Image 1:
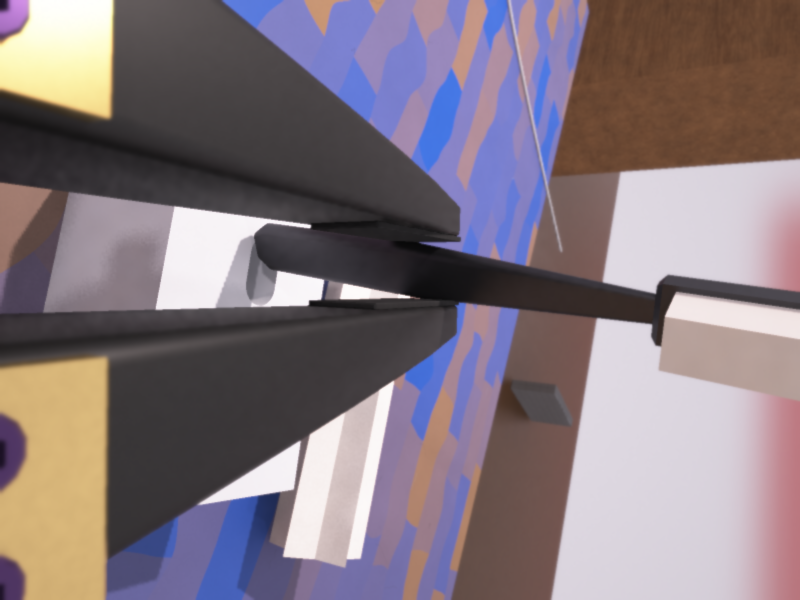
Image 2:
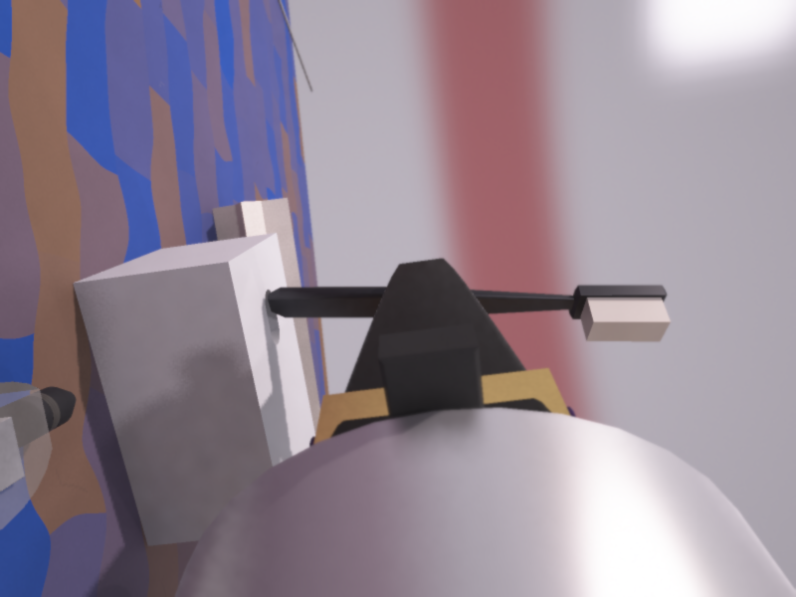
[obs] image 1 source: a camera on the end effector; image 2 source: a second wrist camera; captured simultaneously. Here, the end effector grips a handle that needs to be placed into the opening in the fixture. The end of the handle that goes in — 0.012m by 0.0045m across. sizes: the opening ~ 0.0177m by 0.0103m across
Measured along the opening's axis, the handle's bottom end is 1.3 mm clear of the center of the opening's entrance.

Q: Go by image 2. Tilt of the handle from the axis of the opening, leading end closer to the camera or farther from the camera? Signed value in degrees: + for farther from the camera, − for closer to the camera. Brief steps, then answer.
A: If it were straight, the handle would be seen about 74° from end-on
It's seen about 76° from end-on
Its rear end leans 76 - 74 = 2° farther from the camera, so its leading end points closer to the camera
Final answer: -2
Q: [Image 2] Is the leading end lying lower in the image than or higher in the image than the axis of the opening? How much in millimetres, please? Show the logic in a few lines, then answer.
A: Leading end at (270, 302), opening at (272, 317)
Gap along the axis ≈ 1.3 mm
Pushed straight in, it lands at (265, 303)
Its miss has a component of 14.8 px up in the image
Scale that way ≈ 3.26 px/mm
Offset = 14.8 / 3.26 = 4.5 mm
Final answer: Higher, 4.5 mm
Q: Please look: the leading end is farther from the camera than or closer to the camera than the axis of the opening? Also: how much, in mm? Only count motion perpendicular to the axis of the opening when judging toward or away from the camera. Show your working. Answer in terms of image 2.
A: Image 2: leading end at (270, 302), opening at (272, 317)
Image 1: leading end at (259, 244), opening at (263, 270)
Let g be the gap along the axis, d the offset away from image 2's camera, and s the offset downward in image 2
s ≈ -4.5 mm
In image 2 it looks -0.2 mm out along the axis: 0.96 g + 0.27 d = -0.2
In image 1 it looks -6.4 mm across the axis (down is positive): 0.44 d + 0.9 s = -6.4
Solving: g = 1.3 mm, d = -5.3 mm
Final answer: Closer, 5.3 mm
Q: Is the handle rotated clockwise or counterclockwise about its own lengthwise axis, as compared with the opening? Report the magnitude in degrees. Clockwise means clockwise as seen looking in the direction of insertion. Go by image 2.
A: Counterclockwise, 34 degrees
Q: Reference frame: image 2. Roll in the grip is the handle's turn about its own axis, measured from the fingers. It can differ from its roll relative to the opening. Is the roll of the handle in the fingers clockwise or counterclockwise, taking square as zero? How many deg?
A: Counterclockwise, 23 degrees
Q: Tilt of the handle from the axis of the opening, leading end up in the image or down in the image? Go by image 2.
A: Up
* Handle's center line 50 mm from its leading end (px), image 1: (437, 273)
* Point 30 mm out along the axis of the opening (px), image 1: (362, 272)
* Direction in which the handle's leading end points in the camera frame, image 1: [-0.83, -0.16, 0.53]
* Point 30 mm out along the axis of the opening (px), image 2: (367, 304)
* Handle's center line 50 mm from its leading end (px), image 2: (435, 302)
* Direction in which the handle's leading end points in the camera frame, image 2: [-1.00, 0.00, 0.04]
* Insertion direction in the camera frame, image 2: [-0.99, 0.13, 0.06]
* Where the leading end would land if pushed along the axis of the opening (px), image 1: (255, 244)
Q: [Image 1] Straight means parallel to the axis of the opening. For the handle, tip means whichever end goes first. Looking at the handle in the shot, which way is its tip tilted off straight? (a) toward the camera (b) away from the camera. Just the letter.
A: b
